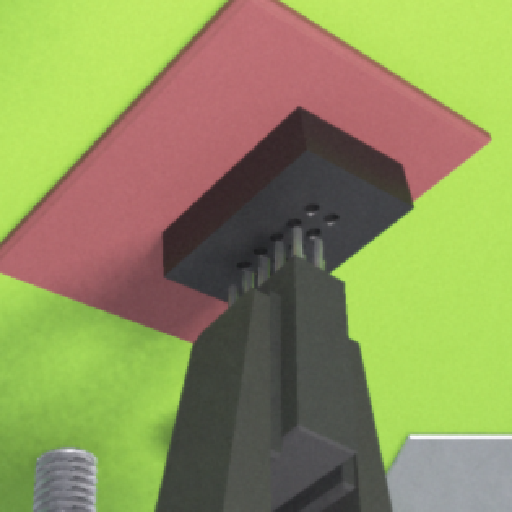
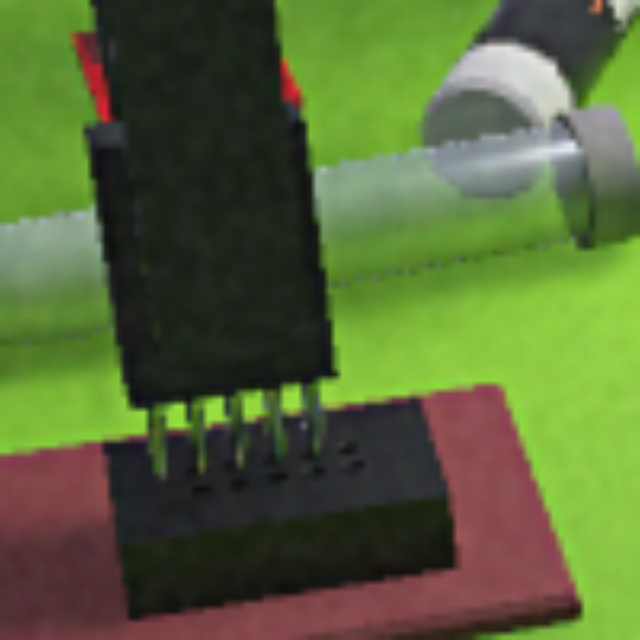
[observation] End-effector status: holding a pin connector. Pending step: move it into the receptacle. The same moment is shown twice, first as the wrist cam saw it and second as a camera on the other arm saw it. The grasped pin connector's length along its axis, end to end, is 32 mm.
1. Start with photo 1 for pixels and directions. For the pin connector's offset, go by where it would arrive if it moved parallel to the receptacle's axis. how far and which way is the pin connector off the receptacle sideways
2.1 mm left
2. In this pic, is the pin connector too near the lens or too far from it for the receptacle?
Too far
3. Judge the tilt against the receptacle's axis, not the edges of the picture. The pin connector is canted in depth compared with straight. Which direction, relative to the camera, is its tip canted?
Away from the camera
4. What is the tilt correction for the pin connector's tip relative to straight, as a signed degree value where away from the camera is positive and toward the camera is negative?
-6.2°
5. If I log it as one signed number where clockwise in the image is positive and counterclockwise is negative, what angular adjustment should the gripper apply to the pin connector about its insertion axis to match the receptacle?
2.6°
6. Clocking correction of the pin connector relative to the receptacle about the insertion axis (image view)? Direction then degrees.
CW 2.6 deg
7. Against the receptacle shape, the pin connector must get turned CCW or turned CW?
CW
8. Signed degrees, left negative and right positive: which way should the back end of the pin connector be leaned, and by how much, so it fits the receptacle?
+5.6°
